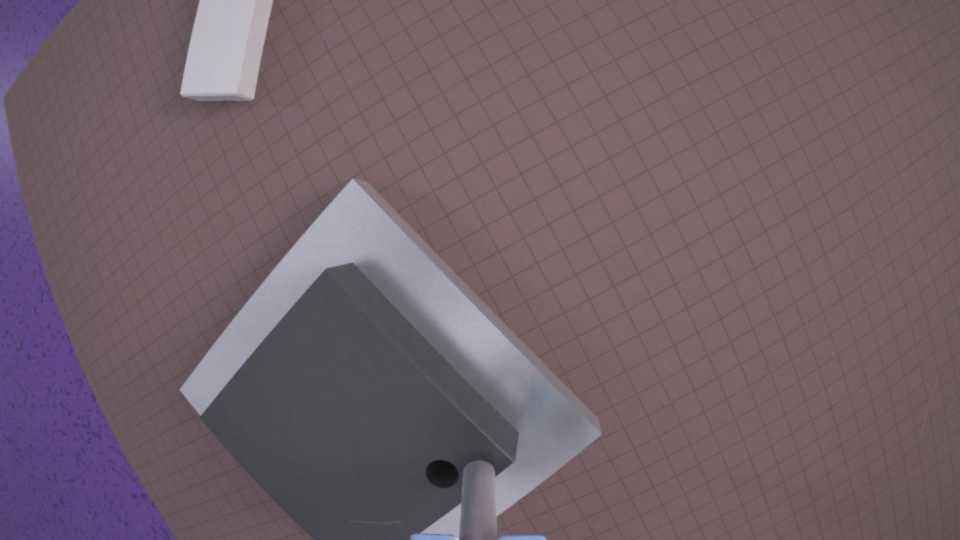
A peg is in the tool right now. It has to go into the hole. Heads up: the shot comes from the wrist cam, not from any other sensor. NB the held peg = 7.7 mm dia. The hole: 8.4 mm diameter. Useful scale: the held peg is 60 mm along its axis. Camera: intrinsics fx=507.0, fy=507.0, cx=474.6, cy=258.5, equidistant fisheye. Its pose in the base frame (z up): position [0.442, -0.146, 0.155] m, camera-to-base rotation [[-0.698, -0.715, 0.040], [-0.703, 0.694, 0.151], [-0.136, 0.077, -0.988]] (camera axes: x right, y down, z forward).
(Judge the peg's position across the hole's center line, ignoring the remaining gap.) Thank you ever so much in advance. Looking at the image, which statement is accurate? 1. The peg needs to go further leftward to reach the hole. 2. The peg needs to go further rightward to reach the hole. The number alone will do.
1
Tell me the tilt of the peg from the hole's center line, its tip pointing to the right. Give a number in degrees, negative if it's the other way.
-9
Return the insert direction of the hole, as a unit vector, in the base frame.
[0.00, 0.00, -1.00]
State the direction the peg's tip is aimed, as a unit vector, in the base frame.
[0.17, 0.00, -0.99]
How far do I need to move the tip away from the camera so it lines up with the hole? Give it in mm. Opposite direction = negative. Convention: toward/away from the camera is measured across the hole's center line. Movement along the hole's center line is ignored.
5.0
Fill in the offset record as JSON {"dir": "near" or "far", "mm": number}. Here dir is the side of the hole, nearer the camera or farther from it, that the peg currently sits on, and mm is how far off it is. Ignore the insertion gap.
{"dir": "near", "mm": 5.0}
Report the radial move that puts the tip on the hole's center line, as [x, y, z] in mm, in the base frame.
[5.1, 8.4, 0.0]
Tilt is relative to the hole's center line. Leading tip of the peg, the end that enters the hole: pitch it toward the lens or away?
Away
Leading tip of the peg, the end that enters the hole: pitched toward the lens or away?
Toward the lens
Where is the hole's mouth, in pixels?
[442, 474]
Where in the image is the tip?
[479, 473]
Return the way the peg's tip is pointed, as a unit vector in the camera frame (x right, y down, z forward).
[0.01, -0.20, 0.98]
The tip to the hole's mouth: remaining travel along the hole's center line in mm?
2.3 mm
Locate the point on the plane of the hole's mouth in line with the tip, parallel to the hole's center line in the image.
[480, 469]
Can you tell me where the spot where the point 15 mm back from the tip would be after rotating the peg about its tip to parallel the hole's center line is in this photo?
[470, 505]
